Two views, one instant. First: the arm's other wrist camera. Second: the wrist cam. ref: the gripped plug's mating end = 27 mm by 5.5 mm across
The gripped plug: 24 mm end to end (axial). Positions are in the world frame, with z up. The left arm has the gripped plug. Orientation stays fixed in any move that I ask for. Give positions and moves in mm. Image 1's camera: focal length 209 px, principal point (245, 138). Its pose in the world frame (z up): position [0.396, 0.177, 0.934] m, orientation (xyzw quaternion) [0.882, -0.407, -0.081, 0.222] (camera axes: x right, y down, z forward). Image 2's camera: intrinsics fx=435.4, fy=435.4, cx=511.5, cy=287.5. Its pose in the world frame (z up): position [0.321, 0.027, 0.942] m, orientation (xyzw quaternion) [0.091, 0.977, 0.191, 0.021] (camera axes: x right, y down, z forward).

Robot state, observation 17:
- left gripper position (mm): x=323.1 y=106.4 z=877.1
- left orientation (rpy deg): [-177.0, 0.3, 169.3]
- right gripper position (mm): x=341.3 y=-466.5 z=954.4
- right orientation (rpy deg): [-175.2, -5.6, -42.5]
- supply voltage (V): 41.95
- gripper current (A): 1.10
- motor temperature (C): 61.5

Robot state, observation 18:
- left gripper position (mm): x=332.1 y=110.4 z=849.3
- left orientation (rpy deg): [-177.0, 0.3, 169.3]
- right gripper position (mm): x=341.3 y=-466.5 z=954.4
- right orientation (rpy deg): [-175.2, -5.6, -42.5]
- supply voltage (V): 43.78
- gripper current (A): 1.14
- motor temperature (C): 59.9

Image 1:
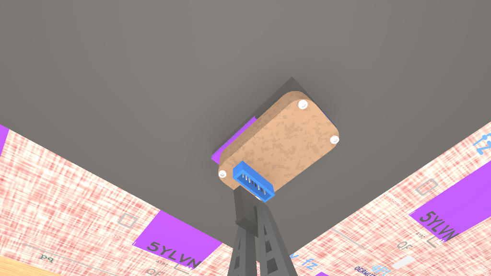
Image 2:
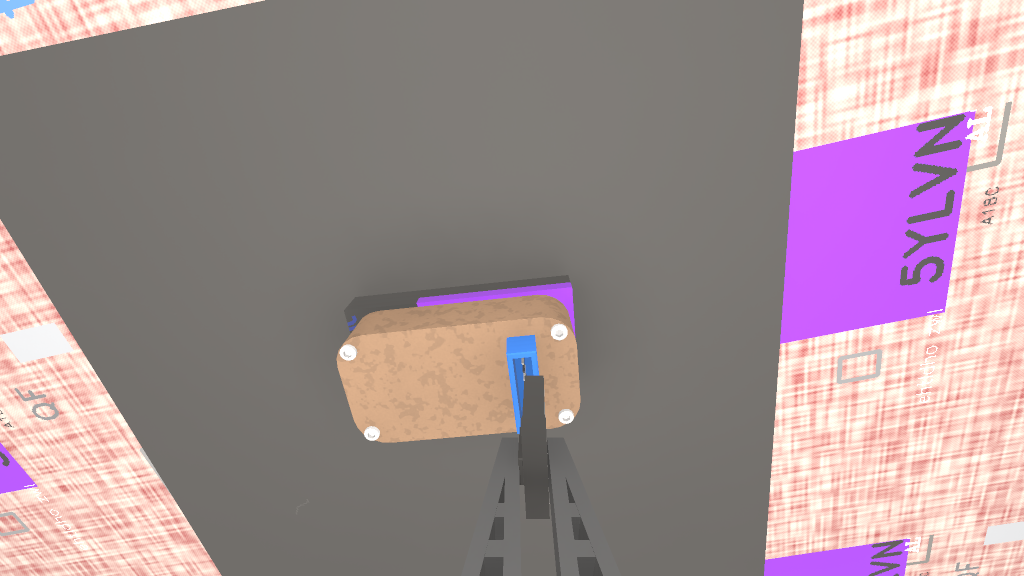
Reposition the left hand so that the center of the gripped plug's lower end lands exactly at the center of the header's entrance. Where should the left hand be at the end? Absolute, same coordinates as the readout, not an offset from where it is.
x=334.6 y=109.1 z=840.3
